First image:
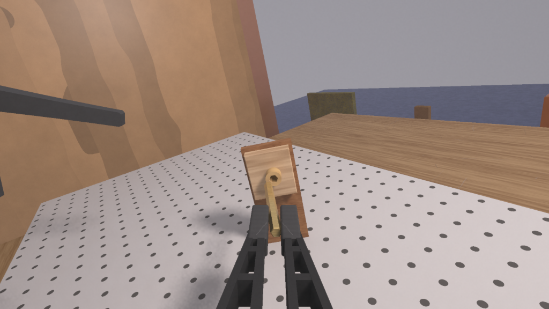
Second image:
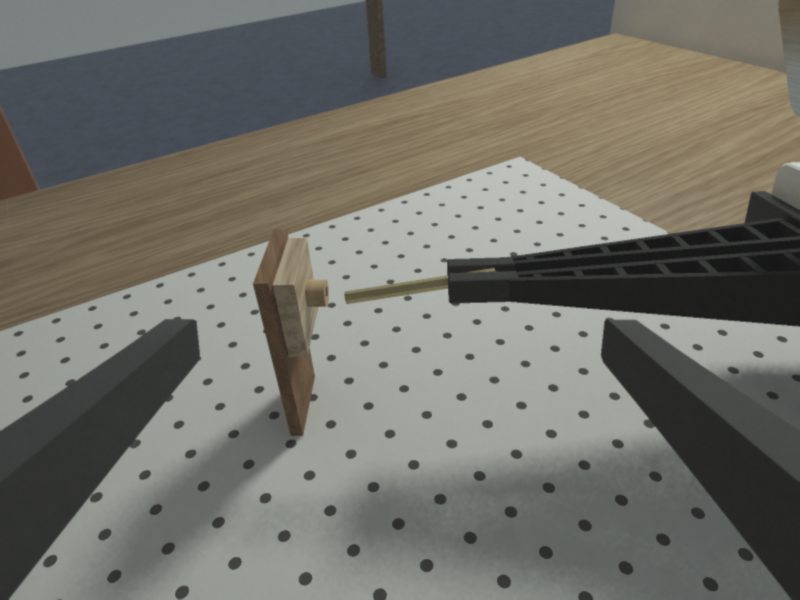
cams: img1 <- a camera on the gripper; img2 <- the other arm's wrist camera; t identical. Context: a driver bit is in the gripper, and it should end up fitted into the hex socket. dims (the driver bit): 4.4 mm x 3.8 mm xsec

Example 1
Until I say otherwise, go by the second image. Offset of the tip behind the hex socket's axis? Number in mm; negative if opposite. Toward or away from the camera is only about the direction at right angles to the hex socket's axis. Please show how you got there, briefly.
The second image: tip at [345, 297], hex socket at [326, 293]
The first image: tip at [268, 185], hex socket at [273, 179]
Let g be the gap along the axis, d the offset away from the second image's camera, and s the offset downward in the second image
s ≈ 1.8 mm
In the second image it looks 6.1 mm out along the axis: 0.98 g + 0.18 d = 6.1
In the first image it looks -3.0 mm across the axis (right is positive): 0.9 d - 0.44 s = -3.0
Solving: g = 6.7 mm, d = -2.5 mm
=> -2.5
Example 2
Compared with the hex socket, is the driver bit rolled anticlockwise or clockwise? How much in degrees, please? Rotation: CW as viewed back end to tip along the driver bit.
Hard to tell from this view: probably between 31° clockwise and 0°. I'd look again from closer, or from another side.
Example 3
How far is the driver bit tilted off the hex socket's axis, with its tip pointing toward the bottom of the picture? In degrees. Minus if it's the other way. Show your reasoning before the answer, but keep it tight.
Tip at [345, 297]
30 mm back along its center line: [434, 284]
If it were straight, that would be at [435, 296]
The difference has a component of 12.2 px toward the top of the picture
At about 3.02 px/mm, that's 12.2 / 3.02 = 4.0 mm
Its back end leans asin(4.0 / 30) = 8° that way, so its tip points toward the bottom of the picture
=> 8
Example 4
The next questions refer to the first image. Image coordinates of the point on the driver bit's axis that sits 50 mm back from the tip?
[276, 232]
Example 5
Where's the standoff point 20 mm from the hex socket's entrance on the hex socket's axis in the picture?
[273, 196]
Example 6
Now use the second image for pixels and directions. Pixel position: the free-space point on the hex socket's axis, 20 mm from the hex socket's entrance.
[385, 291]
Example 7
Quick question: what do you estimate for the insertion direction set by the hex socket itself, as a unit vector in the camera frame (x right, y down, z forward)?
[-1.00, 0.02, 0.05]
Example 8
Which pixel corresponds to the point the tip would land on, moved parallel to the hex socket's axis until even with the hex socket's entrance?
[325, 298]
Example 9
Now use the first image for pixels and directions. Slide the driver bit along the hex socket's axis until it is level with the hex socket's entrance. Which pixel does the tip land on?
[268, 179]
